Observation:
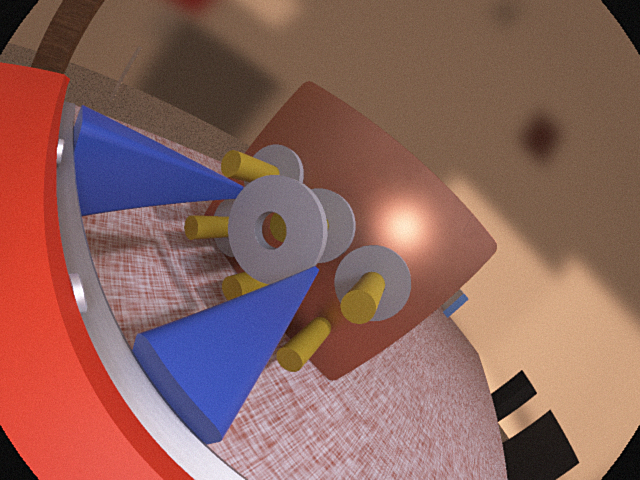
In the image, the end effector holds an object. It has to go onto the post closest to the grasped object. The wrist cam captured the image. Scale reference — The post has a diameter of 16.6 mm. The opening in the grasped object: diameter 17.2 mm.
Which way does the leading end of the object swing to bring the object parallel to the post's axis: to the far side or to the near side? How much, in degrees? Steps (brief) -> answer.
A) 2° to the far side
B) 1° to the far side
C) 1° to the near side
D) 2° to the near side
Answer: Leading end at [276, 229]
10 mm back along its center line: [265, 231]
If it were straight, that would be at [264, 230]
The difference has a component of 0.7 px to the near side
At about 1.88 px/mm, that's 0.7 / 1.88 = 0.4 mm
Its tail end leans asin(0.4 / 10) = 2° that way, so its leading end points to the far side
Answer: D
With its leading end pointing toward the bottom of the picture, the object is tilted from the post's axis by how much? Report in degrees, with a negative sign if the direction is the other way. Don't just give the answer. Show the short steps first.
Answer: Leading end at [276, 229]
10 mm back along its center line: [265, 231]
If it were straight, that would be at [264, 230]
The difference has a component of 0.8 px toward the bottom of the picture
At about 2.31 px/mm, that's 0.8 / 2.31 = 0.3 mm
Its tail end leans asin(0.3 / 10) = 2° that way, so its leading end points toward the top of the picture
Answer: -2
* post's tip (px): [284, 225]
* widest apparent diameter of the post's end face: 34 px
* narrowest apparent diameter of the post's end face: 29 px
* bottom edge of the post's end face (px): [284, 242]
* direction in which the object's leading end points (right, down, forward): [0.32, -0.09, 0.94]
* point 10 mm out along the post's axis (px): [273, 225]
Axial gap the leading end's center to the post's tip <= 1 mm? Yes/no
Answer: no
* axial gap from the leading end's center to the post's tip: 6.0 mm
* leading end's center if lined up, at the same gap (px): [277, 225]
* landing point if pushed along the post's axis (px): [283, 229]
